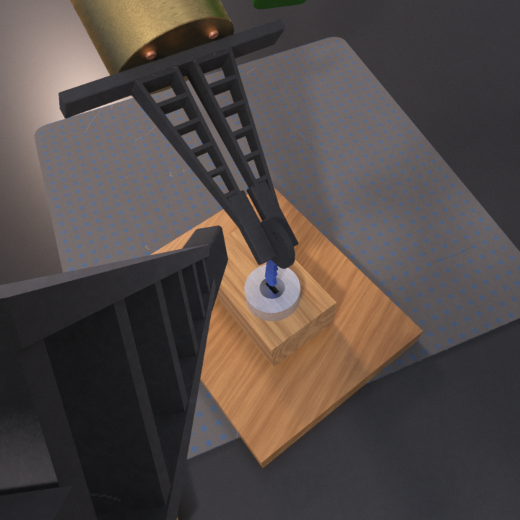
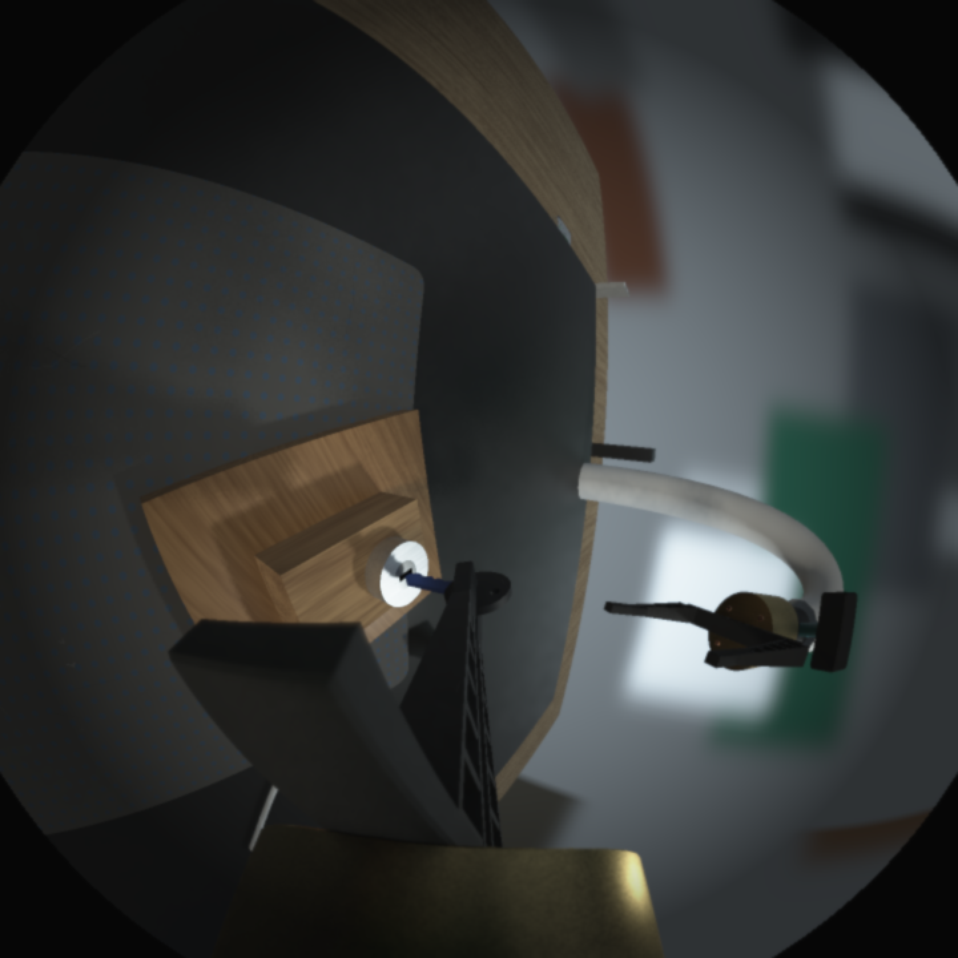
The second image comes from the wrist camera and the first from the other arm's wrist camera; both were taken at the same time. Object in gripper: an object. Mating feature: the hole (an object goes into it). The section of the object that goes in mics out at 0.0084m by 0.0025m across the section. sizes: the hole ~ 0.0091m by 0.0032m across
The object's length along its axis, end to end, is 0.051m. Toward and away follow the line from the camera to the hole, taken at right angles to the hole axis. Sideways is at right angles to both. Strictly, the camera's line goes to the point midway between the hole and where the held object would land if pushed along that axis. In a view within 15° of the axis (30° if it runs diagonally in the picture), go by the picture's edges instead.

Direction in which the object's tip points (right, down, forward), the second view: [-0.85, 0.02, 0.53]

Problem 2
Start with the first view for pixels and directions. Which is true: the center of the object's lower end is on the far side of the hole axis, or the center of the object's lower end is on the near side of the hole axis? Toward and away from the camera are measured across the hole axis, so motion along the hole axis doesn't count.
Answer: Far side

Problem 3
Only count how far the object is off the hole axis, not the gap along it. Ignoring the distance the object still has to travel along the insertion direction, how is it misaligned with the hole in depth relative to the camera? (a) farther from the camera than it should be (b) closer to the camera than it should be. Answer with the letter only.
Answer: a
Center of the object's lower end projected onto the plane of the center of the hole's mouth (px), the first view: (270, 285)

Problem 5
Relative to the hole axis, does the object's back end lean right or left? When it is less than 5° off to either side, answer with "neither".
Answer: Right
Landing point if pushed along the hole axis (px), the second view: (403, 576)
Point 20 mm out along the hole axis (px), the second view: (439, 587)
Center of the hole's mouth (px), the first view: (272, 287)

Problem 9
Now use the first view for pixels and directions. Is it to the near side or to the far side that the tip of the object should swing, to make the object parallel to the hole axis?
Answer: Far side
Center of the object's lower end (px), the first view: (270, 283)
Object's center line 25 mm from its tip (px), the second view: (451, 587)
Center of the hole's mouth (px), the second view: (405, 574)

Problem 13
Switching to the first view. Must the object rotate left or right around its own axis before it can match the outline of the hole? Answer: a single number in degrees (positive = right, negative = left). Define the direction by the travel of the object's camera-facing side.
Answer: +2
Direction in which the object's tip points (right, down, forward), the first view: [-0.06, 0.57, 0.82]
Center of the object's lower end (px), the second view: (407, 577)
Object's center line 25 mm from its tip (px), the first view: (274, 258)
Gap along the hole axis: 2.7 mm

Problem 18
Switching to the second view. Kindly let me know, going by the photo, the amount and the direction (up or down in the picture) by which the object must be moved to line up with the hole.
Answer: Up, 1.0 mm

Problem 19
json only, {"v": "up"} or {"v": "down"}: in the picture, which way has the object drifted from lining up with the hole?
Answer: {"v": "down"}
